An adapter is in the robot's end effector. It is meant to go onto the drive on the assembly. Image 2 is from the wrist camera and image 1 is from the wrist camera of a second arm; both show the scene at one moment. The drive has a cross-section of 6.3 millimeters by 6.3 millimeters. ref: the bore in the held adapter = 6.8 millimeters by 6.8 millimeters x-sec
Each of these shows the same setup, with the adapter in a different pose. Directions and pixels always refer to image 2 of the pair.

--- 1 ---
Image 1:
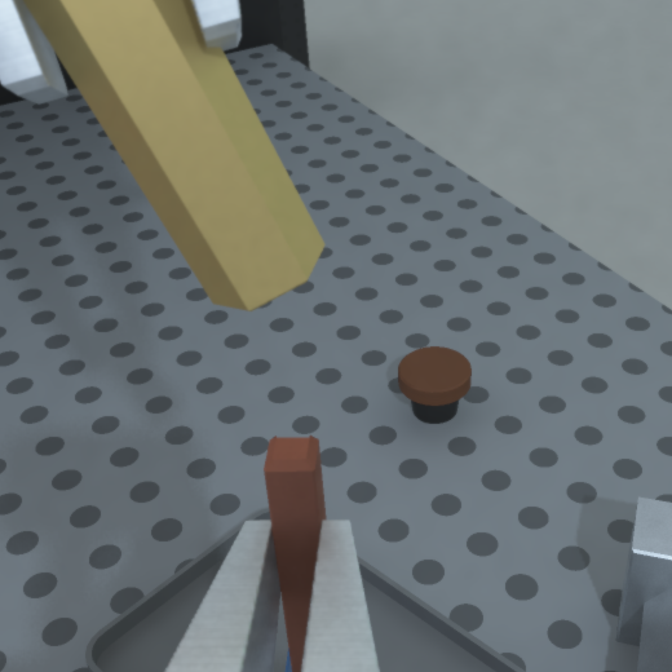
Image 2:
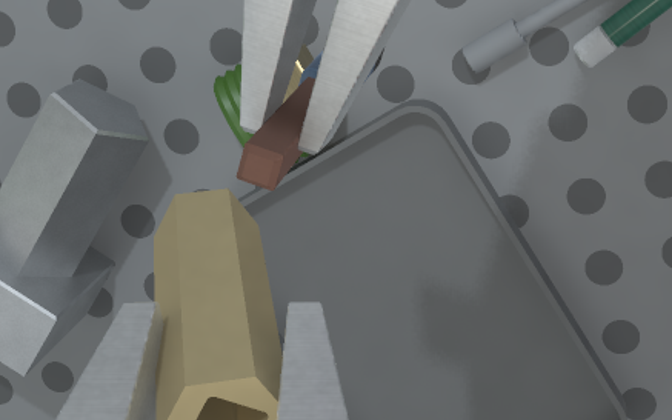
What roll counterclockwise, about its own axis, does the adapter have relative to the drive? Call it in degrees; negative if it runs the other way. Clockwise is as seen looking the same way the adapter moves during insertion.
-12
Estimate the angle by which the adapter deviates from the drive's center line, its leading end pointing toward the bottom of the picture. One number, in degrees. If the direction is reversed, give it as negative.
-6
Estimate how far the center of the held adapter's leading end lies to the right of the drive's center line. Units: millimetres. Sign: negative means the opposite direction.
0.1
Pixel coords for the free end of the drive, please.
(257, 169)

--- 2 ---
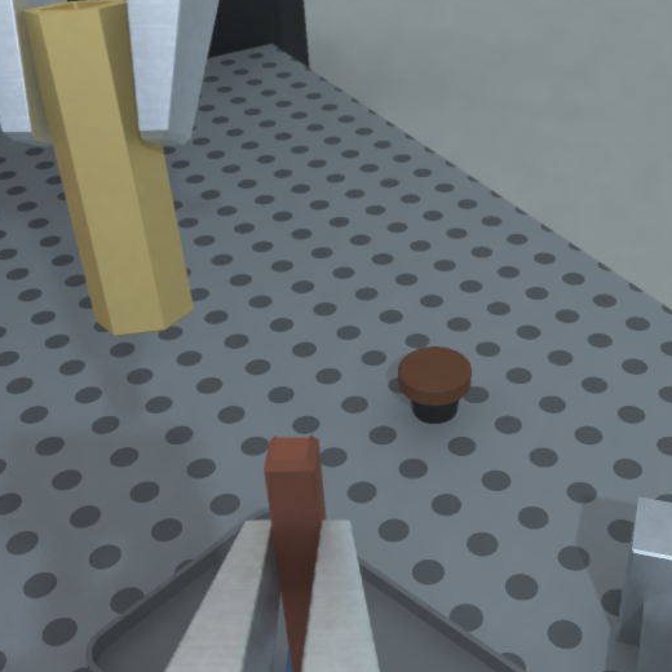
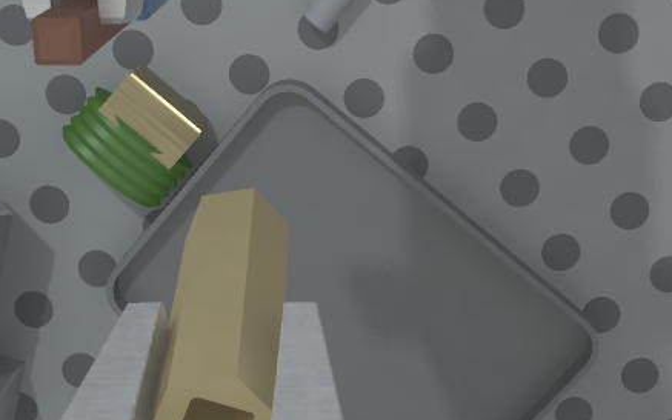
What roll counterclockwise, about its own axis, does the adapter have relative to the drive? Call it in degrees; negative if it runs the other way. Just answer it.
-22
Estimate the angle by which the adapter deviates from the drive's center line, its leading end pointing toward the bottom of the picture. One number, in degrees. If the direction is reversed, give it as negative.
-8
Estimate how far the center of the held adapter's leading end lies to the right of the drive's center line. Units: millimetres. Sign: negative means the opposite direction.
23.4
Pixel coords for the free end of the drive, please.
(54, 43)

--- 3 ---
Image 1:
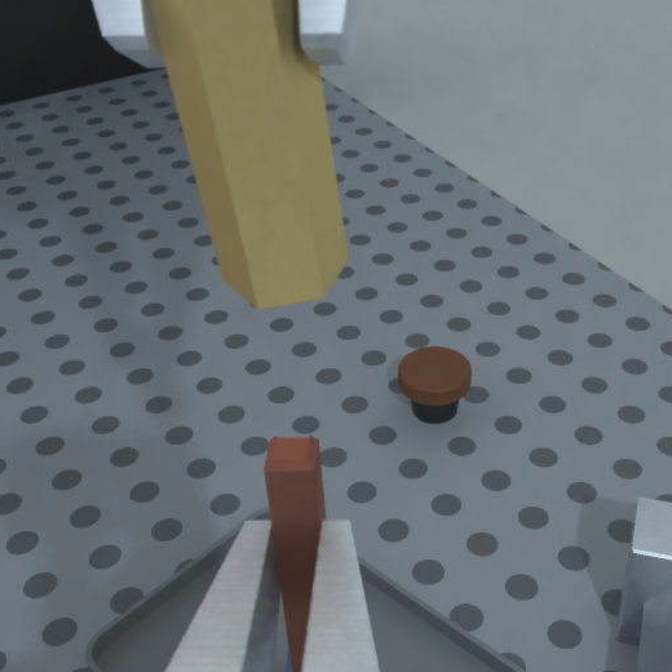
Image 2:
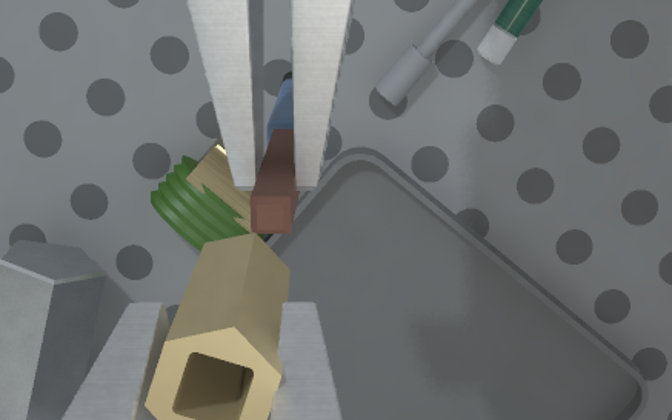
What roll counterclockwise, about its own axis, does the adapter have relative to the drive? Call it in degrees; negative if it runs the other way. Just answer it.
-19
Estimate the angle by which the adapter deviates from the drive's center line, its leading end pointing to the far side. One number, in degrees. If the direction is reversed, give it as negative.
8
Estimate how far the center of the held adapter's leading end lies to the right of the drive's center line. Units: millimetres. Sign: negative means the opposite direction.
-1.7
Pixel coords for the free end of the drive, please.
(270, 217)

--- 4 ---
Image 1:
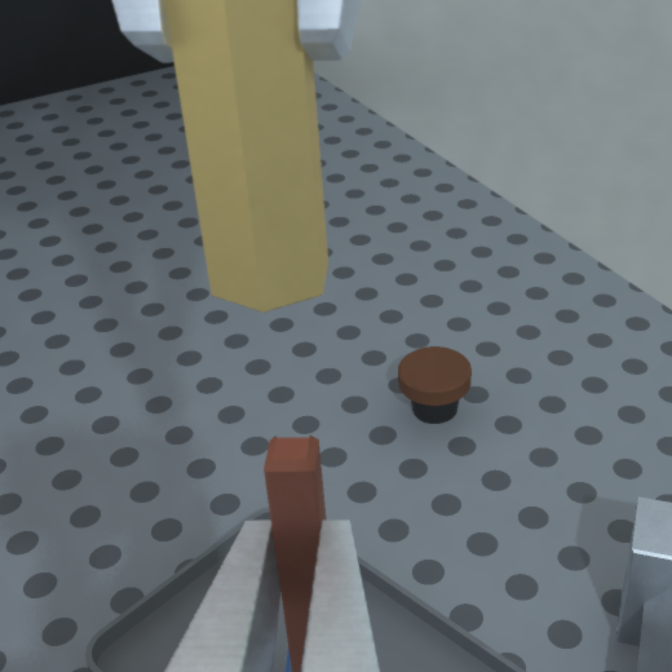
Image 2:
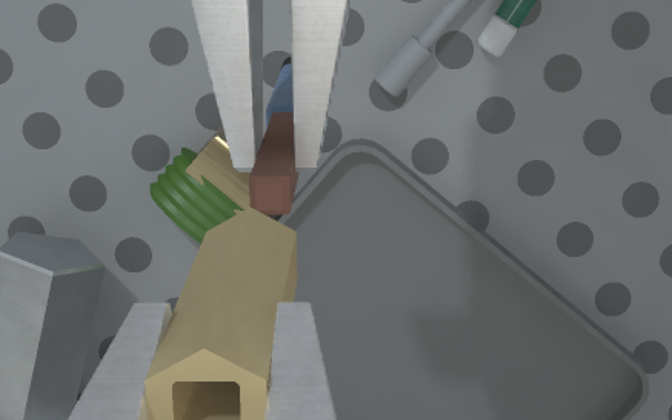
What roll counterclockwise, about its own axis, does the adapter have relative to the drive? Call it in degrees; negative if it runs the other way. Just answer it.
0
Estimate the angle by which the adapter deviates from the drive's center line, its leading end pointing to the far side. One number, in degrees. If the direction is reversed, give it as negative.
0
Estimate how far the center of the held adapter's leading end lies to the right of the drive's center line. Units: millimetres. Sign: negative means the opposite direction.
0.0
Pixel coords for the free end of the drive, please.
(269, 197)

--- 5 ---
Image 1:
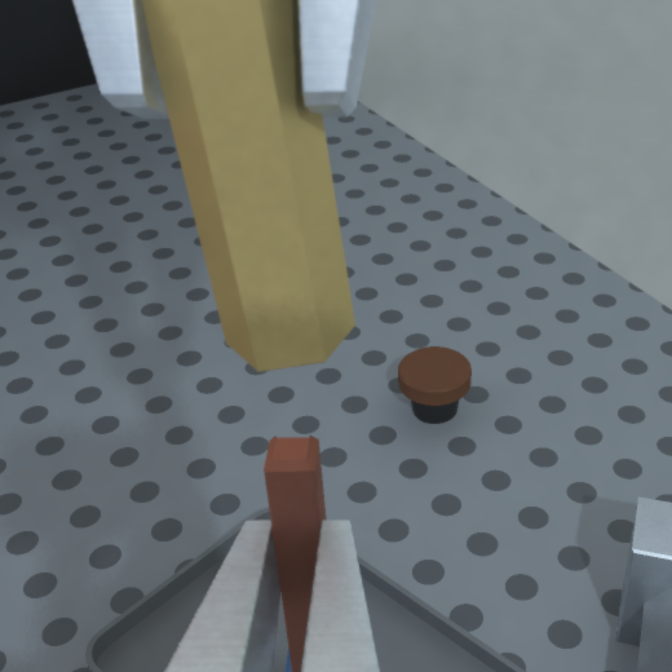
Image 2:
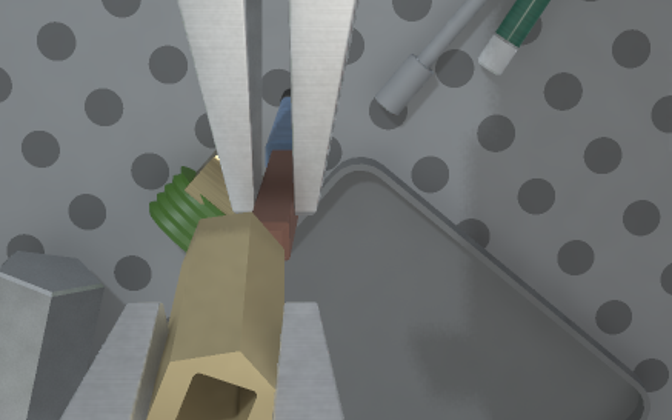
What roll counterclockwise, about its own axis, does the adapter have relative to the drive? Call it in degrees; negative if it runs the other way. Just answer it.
-23
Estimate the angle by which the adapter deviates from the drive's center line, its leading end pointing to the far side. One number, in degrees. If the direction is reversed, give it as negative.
2
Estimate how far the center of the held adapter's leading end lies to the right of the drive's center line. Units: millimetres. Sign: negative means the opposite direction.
-4.4
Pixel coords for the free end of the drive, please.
(268, 243)

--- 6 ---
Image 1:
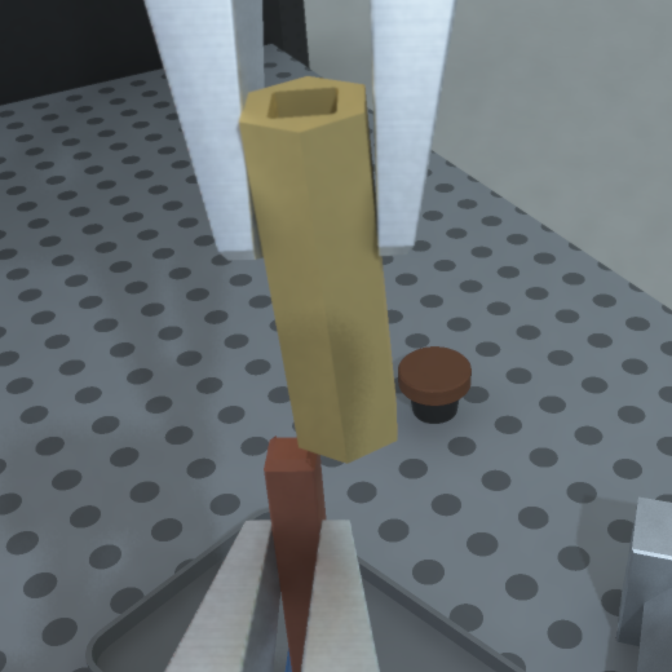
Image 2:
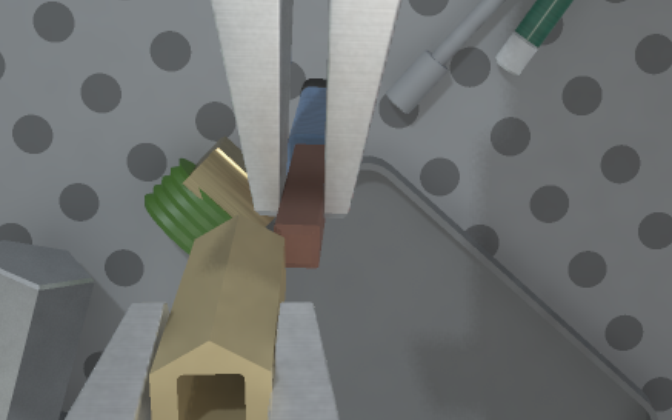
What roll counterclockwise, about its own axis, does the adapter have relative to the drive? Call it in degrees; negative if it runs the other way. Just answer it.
2
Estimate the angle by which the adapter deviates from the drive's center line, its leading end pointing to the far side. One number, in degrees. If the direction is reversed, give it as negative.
3
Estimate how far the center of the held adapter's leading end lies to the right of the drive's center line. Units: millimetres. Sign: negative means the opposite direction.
-6.8
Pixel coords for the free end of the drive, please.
(295, 249)
